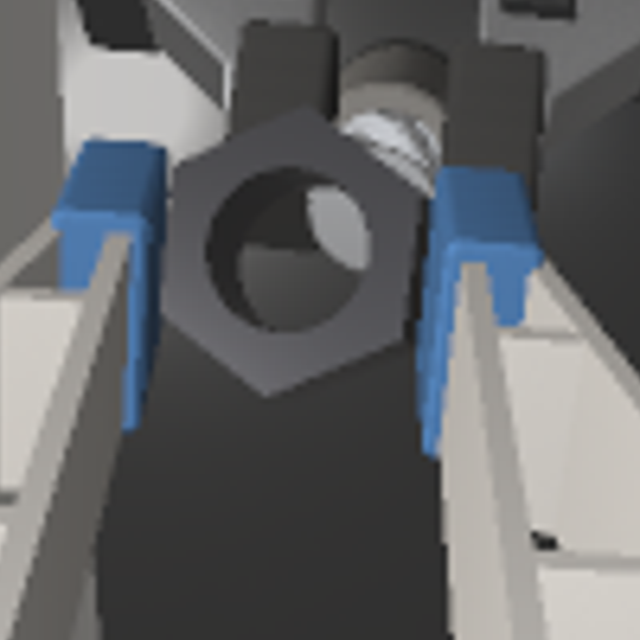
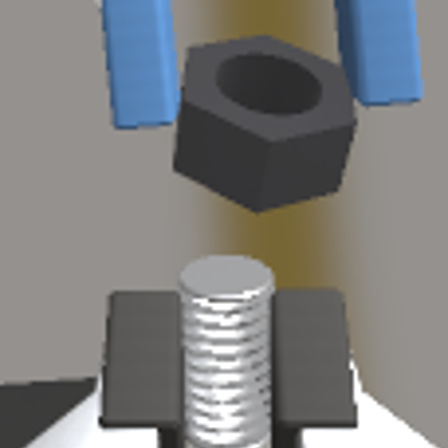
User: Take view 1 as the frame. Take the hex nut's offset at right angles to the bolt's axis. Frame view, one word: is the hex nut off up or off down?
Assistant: down

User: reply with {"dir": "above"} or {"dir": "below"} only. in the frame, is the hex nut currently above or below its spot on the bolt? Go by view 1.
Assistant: {"dir": "below"}

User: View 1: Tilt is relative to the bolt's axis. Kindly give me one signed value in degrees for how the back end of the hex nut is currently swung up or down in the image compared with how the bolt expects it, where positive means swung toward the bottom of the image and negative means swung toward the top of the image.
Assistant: -19.3°

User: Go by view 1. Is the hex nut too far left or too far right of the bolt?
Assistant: left

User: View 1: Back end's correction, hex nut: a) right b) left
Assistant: a

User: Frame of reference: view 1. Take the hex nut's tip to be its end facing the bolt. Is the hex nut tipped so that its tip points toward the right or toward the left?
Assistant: Its tip points toward the right.

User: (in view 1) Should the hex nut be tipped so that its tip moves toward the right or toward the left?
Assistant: Its tip should move toward the left.
